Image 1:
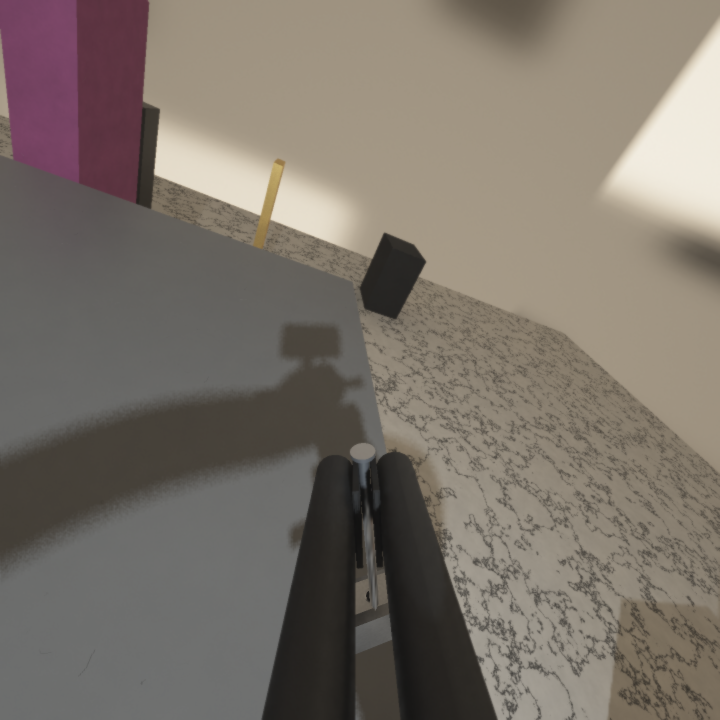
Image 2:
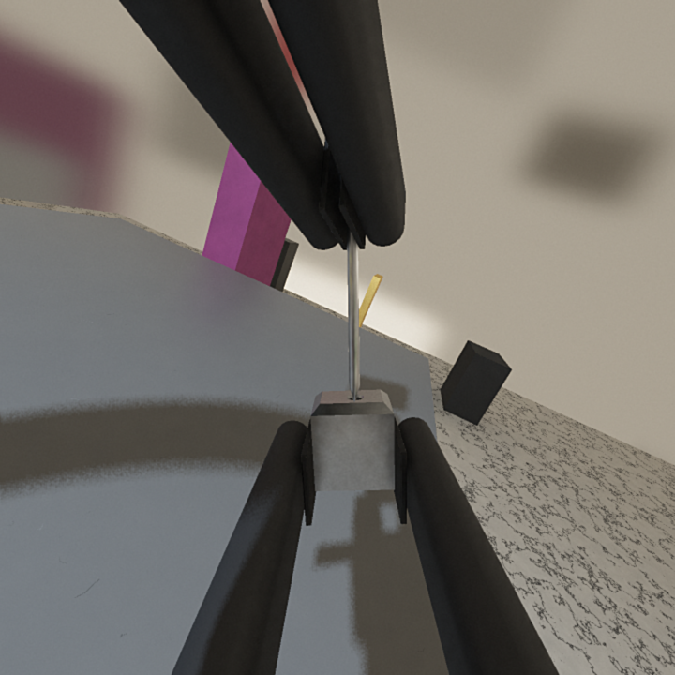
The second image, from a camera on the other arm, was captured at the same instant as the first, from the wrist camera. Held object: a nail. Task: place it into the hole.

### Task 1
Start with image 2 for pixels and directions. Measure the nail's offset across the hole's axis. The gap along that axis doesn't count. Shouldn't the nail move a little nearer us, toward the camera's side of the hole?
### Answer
No
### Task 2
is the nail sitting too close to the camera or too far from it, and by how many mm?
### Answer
too close to the camera, 4.4 mm
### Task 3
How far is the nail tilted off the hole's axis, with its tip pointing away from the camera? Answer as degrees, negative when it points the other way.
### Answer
-8.8
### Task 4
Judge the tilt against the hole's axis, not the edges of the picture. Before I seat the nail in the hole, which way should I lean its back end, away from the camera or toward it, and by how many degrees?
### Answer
Toward the camera, by 8.8 degrees.
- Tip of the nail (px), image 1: (375, 609)
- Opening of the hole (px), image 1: (371, 594)
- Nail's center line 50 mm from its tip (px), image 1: (364, 480)
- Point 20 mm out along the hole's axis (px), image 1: (369, 561)
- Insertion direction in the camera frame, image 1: [0.04, 0.83, 0.55]
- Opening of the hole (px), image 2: (355, 397)
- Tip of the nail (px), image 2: (354, 401)
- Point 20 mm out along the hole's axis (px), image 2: (352, 319)
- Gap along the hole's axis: 0.6 mm
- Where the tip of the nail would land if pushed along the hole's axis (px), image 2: (354, 404)
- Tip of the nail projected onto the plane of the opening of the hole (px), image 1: (375, 610)
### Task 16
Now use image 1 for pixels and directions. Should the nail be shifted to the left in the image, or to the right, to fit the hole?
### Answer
It should be shifted to the left.
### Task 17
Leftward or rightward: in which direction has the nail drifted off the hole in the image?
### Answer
Rightward
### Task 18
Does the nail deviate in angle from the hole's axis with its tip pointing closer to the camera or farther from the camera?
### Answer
Closer
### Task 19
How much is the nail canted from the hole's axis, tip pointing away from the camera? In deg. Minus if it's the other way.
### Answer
-8.8
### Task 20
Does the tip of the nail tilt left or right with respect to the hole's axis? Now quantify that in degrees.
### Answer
Right, 1.2°
